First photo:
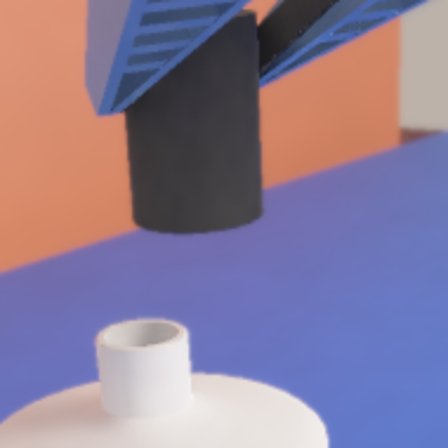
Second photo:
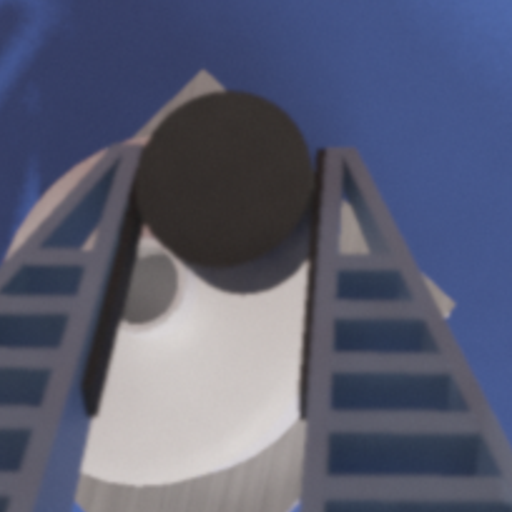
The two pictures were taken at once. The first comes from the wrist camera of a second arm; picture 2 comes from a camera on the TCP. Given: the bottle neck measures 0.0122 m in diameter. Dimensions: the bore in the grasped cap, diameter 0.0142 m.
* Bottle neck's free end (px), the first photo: [141, 333]
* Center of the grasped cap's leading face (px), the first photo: [197, 217]
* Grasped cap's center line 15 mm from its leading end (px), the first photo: [191, 108]
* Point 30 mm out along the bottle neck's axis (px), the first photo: [121, 104]
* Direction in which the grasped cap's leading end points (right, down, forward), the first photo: [0.08, 0.92, 0.37]
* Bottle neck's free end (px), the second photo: [140, 284]
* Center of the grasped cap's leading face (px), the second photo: [248, 218]
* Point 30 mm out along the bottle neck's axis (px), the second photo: [88, 251]
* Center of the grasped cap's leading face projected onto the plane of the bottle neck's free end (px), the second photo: [256, 233]
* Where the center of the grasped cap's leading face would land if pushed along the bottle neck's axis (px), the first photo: [203, 297]
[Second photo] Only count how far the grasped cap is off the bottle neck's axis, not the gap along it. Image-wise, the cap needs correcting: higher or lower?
Lower
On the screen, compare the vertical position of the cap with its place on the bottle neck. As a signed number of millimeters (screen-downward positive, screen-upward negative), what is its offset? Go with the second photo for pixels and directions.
-6.6 mm
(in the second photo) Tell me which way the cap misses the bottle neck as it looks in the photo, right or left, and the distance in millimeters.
Right, 15.0 millimeters
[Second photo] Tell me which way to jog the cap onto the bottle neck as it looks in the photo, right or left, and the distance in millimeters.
Left, 15.0 millimeters
